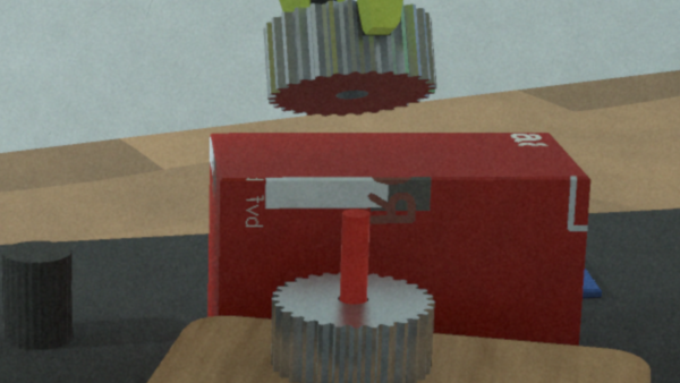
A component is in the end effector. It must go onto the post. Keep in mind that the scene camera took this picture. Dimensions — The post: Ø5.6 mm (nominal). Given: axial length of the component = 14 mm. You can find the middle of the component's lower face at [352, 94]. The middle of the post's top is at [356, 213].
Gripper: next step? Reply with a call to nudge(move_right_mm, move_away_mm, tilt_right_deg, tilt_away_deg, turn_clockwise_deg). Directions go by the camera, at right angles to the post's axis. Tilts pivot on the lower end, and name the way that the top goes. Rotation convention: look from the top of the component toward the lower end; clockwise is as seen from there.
nudge(1.6, 4.0, 6, -29, 0)
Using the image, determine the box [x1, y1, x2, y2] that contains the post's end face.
[342, 209, 370, 217]
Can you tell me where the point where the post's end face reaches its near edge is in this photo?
[356, 217]
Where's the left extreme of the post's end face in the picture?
[342, 212]
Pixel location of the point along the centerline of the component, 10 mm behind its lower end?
[348, 45]
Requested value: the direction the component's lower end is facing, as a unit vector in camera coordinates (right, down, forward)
[0.07, 0.98, -0.21]
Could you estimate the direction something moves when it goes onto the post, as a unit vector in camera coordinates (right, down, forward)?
[-0.03, 0.96, 0.28]
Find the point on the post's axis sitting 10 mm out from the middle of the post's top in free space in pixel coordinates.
[358, 165]
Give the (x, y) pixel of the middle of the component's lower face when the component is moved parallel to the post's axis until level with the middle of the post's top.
[348, 218]
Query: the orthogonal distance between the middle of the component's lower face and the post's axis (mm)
4.3 mm
